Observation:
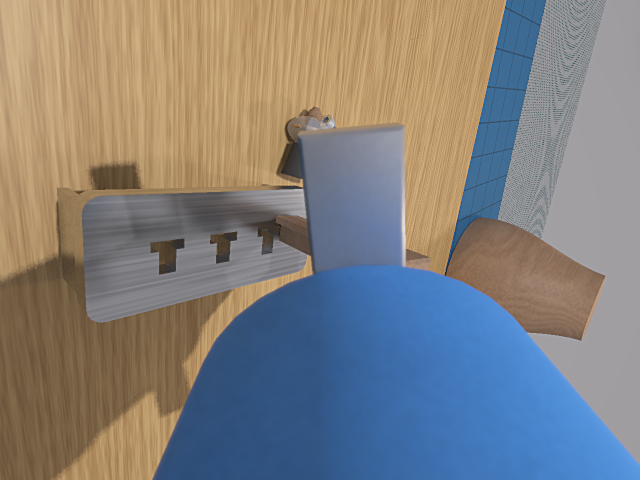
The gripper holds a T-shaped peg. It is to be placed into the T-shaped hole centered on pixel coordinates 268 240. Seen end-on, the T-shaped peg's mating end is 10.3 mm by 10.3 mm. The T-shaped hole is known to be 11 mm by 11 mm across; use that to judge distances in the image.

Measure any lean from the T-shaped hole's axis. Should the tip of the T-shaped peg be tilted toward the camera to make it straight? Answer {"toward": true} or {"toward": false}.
{"toward": true}
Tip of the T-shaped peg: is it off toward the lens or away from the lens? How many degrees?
Away from the lens, 8°
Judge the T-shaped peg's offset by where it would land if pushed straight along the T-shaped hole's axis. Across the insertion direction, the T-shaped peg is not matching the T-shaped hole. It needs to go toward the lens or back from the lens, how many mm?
Toward the lens, 5.5 mm.
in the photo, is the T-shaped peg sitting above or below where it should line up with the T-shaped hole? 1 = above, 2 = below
1
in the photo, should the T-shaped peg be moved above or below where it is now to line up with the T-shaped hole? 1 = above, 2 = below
2
